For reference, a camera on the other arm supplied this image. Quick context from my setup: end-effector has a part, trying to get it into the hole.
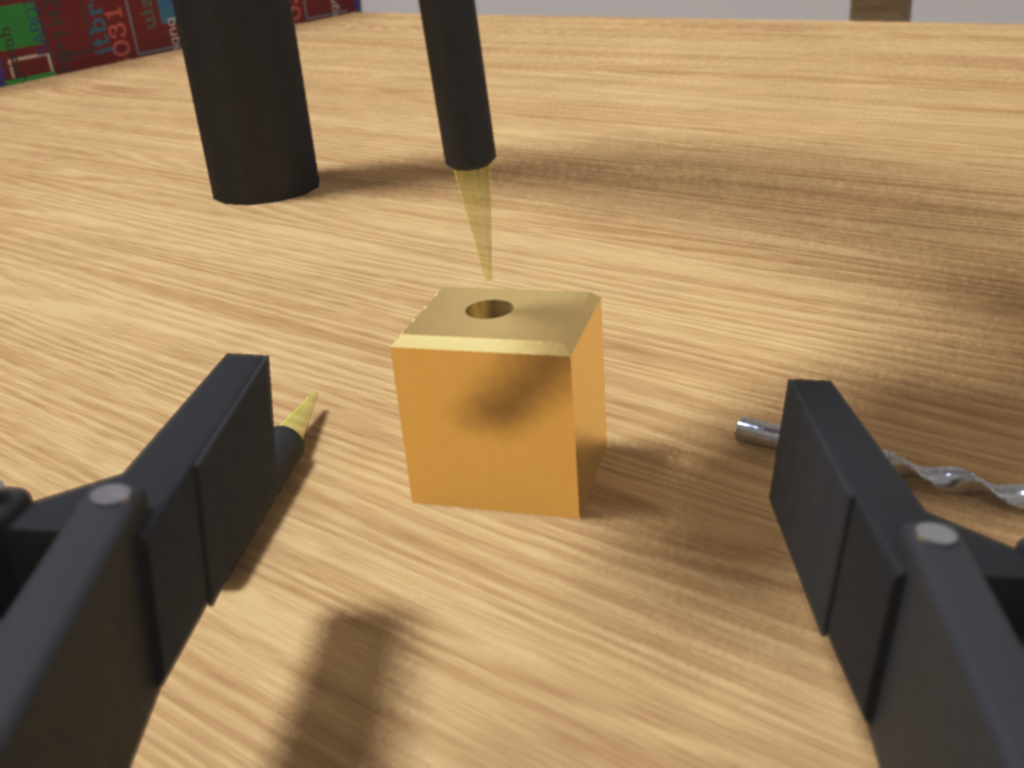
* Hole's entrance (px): (489, 309)
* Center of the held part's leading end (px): (489, 279)
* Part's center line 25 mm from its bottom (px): (470, 159)
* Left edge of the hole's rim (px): (465, 311)
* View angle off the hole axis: 67.5 degrees
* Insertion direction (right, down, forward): [0.08, 0.89, 0.45]
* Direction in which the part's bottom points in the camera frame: [0.13, 0.86, 0.50]
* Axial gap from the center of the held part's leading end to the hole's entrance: 0.0069 m
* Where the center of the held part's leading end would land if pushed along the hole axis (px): (491, 311)
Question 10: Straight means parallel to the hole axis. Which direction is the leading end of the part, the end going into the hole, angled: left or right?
right
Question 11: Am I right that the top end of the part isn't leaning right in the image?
Yes
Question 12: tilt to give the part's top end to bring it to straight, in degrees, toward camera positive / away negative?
-3.5°
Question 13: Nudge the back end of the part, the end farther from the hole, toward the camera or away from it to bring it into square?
Away from it
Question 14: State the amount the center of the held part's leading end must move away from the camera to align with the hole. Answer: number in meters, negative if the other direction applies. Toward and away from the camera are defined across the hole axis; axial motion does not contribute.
0.0012
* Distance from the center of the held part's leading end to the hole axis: 0.0012 m
